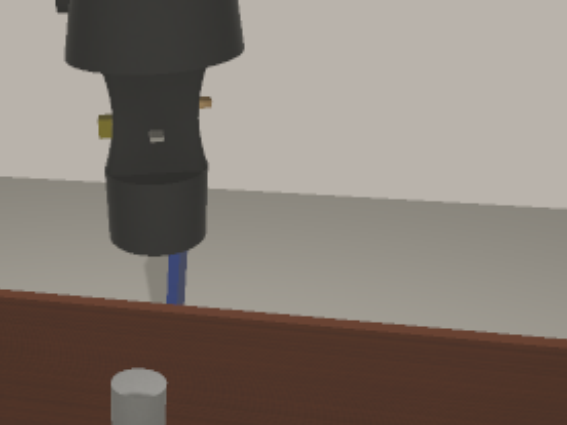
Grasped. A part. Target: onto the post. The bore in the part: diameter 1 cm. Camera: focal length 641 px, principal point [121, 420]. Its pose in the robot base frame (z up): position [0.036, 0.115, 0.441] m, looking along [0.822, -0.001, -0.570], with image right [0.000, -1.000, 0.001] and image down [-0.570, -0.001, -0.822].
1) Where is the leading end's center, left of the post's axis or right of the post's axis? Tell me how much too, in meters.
Right, 0.0025 m
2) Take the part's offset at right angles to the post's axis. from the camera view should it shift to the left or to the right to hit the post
to the left
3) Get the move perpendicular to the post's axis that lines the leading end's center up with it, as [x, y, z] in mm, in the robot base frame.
[-3.7, 2.6, 0.0]
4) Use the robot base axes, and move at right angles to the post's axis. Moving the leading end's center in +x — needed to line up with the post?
No
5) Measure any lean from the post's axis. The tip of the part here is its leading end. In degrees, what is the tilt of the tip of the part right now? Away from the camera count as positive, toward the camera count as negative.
+6°
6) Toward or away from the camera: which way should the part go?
Toward the camera
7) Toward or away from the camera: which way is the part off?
Away from the camera
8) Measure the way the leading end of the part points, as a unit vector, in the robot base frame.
[0.11, -0.06, -0.99]
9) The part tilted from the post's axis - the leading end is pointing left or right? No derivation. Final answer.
Right
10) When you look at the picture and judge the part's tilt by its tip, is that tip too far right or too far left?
The tip is too far right.
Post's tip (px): [138, 382]
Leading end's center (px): [157, 234]
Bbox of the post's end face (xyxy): [111, 368, 166, 397]
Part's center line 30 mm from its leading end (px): [152, 10]
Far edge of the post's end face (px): [139, 368]
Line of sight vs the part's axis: 65°
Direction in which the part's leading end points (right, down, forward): [0.06, 0.75, 0.66]
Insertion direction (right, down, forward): [0.00, 0.82, 0.58]
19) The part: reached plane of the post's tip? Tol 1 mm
No
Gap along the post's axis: 0.0250 m
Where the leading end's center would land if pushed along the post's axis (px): [153, 371]
